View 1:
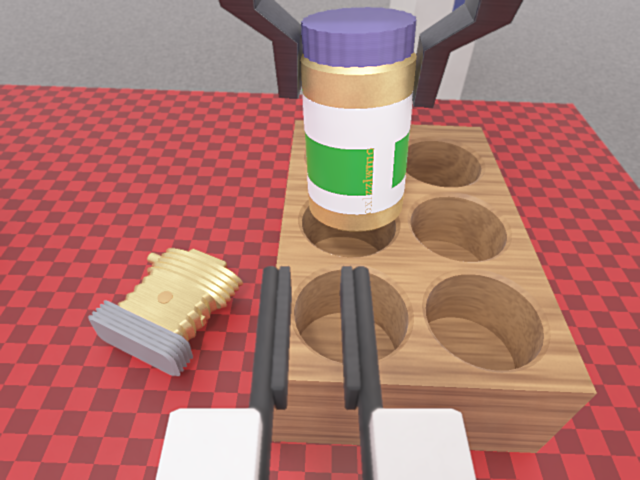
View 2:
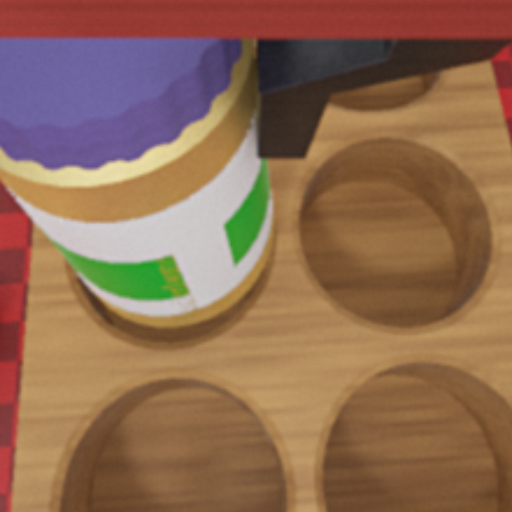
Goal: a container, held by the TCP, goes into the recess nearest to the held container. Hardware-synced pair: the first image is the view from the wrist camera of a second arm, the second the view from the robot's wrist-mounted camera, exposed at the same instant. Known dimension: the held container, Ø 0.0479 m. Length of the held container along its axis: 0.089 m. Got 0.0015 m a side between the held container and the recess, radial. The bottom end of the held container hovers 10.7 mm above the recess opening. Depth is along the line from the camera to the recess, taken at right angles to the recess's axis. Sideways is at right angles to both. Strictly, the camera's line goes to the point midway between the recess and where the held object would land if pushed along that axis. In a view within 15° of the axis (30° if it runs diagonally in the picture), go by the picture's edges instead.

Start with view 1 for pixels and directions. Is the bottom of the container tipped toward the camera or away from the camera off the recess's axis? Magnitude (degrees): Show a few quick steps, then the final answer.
If it were straight, the container would be seen about 49° from end-on
It's seen about 56° from end-on
Its rear end leans 56 - 49 = 7° away from the camera, so its bottom points toward the camera
=> 7° toward

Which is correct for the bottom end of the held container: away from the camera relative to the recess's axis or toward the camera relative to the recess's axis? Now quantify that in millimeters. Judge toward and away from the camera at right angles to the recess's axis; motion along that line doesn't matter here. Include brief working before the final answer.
View 1: bottom at [355, 206], recess at [349, 219]
View 2: bottom at [176, 229], recess at [170, 237]
Let g be the gap along the axis, d the offset away from view 1's camera, and s the offset to the right in view 1
s ≈ 2.5 mm
In view 1 it looks 7.5 mm out along the axis: 0.74 g + 0.67 d = 7.5
In view 2 it looks 1.4 mm out along the axis: 0.27 g + 0.87 d - 0.4 s = 1.4
Solving: g = 10.6 mm, d = -0.5 mm
=> 0.5 mm toward

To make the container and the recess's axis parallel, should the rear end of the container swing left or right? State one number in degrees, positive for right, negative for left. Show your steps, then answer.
Bottom at [355, 206]
50 mm back along its center line: [356, 113]
If it were straight, that would be at [365, 119]
The difference has a component of 8.8 px left
At about 2.25 px/mm, that's 8.8 / 2.25 = 3.9 mm
Its rear end leans asin(3.9 / 50) = 4° that way, so its bottom points right
=> 4

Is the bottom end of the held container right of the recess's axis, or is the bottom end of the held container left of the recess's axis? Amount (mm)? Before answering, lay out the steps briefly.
Bottom at [355, 206], recess at [349, 219]
Gap along the axis ≈ 10.7 mm
Pushed straight in, it lands at [353, 221]
Its miss has a component of 4.7 px right
Scale that way ≈ 1.87 px/mm
Offset = 4.7 / 1.87 = 2.5 mm
=> 2.5 mm right

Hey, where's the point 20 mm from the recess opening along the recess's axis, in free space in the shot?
[352, 190]

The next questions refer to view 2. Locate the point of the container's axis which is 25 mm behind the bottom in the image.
[158, 185]

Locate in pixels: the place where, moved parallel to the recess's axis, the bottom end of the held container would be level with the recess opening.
[180, 240]
